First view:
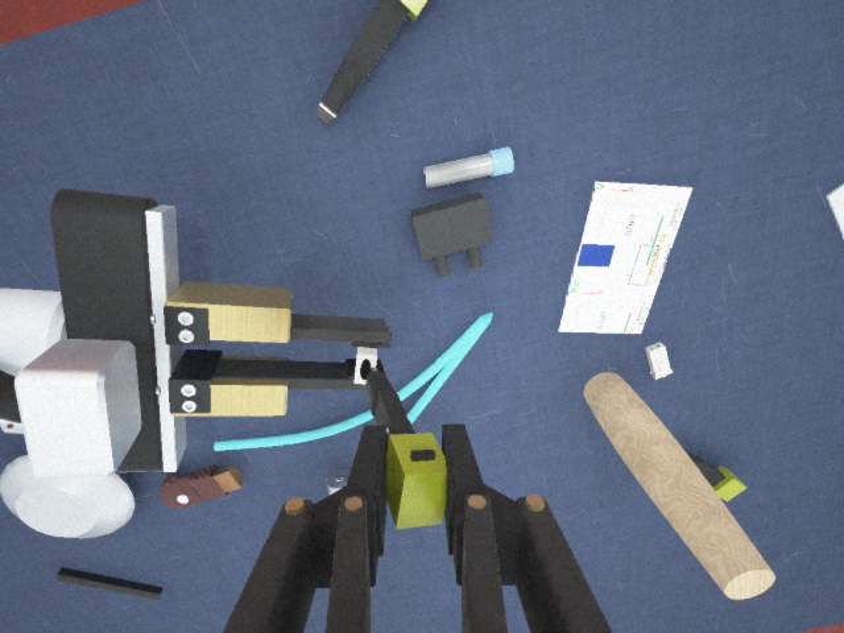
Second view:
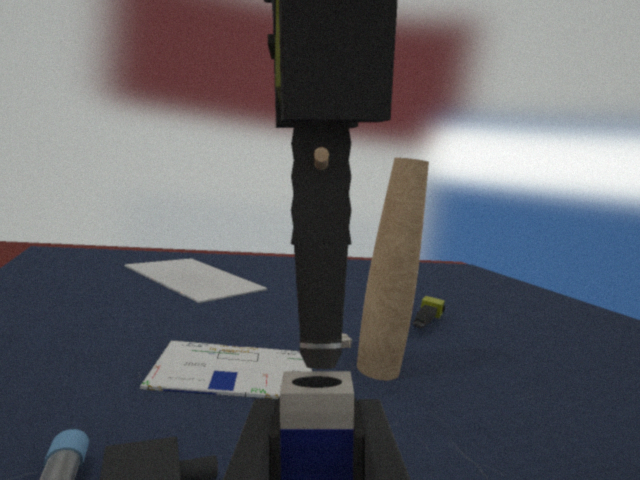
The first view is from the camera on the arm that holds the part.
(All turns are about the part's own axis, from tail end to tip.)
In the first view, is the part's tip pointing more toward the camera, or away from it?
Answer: Away

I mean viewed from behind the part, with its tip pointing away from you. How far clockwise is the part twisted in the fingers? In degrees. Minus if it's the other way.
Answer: 9

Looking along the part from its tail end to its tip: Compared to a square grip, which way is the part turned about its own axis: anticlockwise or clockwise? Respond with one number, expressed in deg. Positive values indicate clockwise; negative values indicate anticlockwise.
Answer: 9

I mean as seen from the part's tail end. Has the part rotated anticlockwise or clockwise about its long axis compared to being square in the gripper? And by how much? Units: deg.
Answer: 9° clockwise
